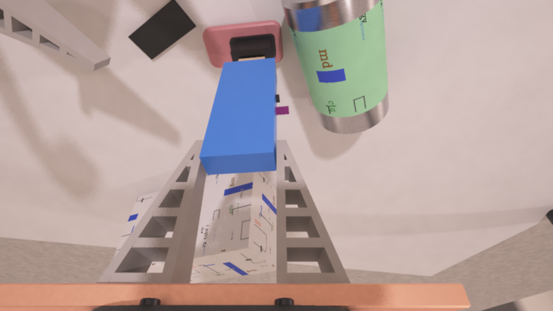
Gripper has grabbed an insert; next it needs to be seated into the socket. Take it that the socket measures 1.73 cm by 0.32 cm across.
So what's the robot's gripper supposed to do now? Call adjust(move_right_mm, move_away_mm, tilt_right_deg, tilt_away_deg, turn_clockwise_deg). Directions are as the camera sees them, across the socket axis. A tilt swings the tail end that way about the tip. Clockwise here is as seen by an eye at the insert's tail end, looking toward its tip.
adjust(-0.2, 0.0, 0, 0, 0)
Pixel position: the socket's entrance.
[252, 57]
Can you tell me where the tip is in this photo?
[252, 59]
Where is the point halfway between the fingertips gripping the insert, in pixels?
[242, 146]
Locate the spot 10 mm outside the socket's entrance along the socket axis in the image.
[251, 66]
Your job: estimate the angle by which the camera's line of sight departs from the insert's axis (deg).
28.7 deg
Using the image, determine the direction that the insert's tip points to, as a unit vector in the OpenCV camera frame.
[0.00, -0.74, 0.67]
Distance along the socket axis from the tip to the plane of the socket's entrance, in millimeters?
2.3 mm
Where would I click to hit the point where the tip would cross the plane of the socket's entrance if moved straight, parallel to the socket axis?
[252, 58]
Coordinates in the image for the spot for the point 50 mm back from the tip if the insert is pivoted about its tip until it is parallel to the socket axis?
[245, 111]
